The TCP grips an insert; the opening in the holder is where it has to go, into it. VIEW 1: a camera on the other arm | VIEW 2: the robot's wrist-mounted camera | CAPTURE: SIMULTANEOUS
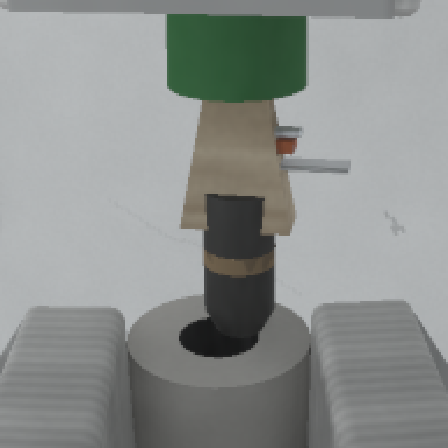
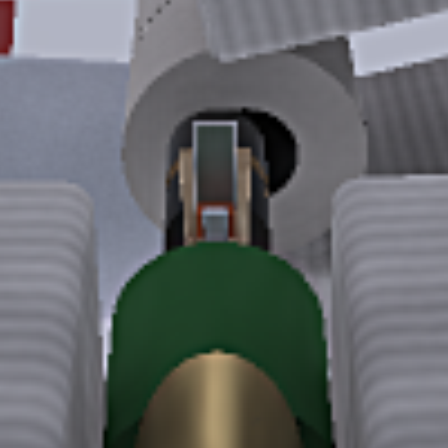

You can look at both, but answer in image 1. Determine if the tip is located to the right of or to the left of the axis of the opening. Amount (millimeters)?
right, 1.8 mm
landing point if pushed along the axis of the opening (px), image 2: (216, 135)
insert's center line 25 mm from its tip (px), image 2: (218, 376)
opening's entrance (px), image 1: (218, 336)
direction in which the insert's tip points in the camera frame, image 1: [0.01, 0.97, 0.23]
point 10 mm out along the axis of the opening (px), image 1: (216, 227)
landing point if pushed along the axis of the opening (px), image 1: (240, 327)
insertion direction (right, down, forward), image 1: [0.01, 0.97, 0.23]
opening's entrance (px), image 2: (244, 155)
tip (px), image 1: (240, 326)
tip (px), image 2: (216, 137)
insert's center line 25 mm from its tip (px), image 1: (236, 32)
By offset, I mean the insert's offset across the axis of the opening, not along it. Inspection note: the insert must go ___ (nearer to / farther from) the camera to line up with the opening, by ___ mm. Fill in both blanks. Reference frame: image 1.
Nearer to, 1.4 mm
